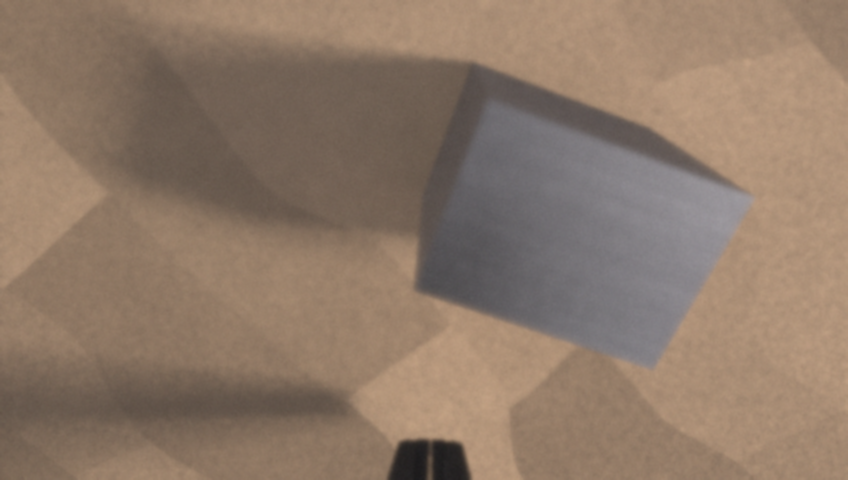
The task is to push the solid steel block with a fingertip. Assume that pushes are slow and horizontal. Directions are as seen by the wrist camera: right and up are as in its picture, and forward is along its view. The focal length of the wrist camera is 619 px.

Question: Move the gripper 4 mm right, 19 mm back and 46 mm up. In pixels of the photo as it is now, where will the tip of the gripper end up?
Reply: [463, 165]

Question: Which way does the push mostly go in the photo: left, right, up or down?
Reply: up

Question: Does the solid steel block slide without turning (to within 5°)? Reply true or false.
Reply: false
